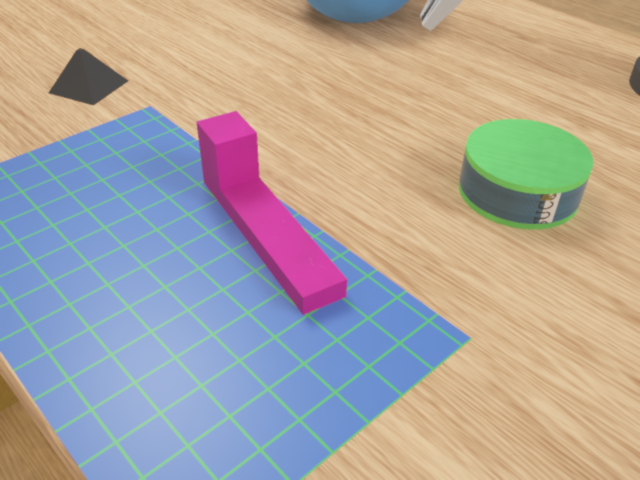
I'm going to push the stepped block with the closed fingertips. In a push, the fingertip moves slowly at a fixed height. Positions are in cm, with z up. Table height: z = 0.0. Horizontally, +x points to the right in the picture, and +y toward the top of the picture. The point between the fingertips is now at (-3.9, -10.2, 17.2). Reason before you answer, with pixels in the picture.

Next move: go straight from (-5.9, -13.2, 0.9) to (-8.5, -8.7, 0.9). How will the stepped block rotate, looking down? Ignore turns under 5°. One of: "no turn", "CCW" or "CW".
Center of mass: (253, 198)
Path: (358, 336) to (311, 277)
The line of the push goes through the center of mass.
That leaves almost no lever to turn it.
Answer: no turn
